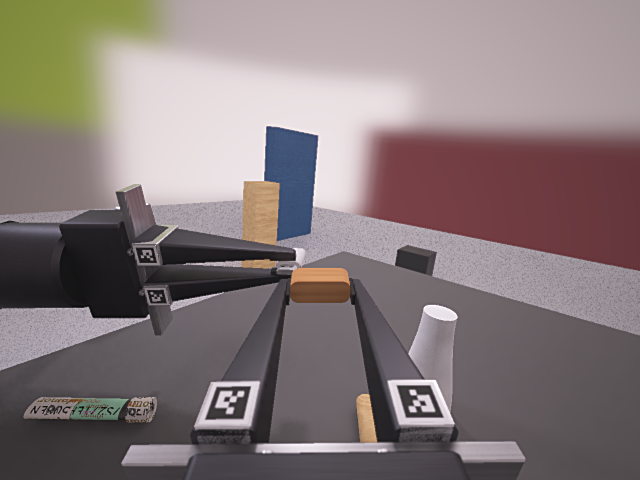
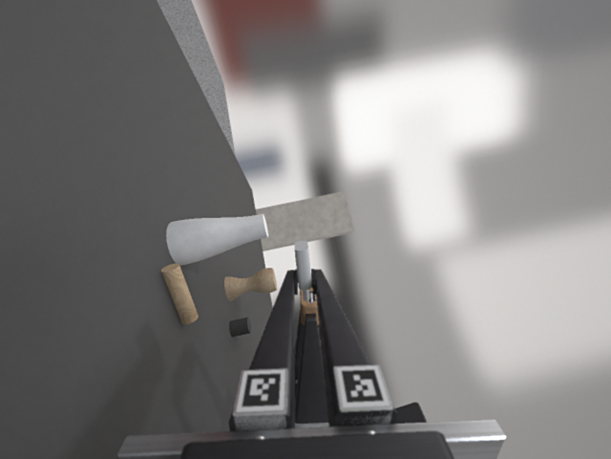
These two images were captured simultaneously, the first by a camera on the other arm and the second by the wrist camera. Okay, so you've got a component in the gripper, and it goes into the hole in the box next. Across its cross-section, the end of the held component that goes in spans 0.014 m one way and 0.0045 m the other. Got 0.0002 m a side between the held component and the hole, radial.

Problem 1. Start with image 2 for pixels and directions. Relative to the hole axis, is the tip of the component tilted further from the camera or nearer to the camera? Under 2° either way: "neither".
nearer
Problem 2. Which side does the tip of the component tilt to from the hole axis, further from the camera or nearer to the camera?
nearer
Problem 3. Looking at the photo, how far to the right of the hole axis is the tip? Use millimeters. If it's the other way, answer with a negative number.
-3.8
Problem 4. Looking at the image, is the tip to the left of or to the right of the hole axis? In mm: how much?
3.8 mm left
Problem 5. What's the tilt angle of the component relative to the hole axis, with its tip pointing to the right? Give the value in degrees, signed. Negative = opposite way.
4
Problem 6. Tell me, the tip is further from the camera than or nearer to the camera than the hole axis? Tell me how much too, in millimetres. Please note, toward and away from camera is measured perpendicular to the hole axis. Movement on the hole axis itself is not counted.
17.3 mm nearer
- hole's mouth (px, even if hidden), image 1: (309, 276)
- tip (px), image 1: (285, 272)
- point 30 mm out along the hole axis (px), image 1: (309, 256)
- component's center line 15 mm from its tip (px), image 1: (289, 263)
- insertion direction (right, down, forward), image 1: [0.01, 0.40, -0.91]
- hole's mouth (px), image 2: (311, 296)
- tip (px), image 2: (306, 295)
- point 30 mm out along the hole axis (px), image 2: (311, 262)
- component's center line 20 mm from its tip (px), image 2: (303, 269)
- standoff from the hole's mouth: 13.6 mm
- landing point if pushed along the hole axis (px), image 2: (306, 311)
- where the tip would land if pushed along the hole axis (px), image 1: (284, 282)
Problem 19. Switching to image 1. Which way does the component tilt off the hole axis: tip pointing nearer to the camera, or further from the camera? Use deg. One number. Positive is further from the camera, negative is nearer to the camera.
-3
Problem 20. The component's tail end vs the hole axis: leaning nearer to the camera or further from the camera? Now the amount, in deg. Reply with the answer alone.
3° further
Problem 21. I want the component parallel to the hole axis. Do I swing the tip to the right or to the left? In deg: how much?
7° right
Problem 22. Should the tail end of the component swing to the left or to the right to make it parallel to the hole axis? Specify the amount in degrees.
7° left
